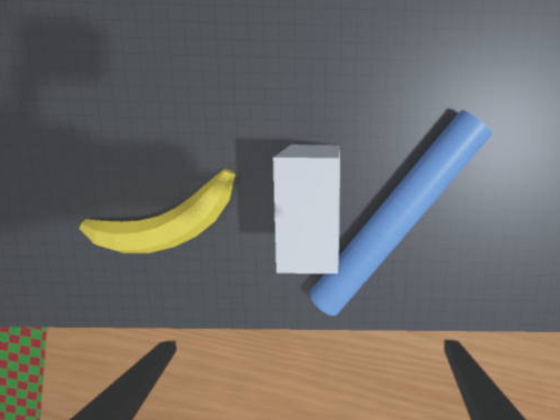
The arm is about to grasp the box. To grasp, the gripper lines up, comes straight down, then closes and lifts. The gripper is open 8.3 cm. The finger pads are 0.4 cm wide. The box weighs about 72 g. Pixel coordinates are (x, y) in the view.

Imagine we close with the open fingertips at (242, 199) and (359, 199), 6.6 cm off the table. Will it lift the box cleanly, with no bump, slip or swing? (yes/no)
yes
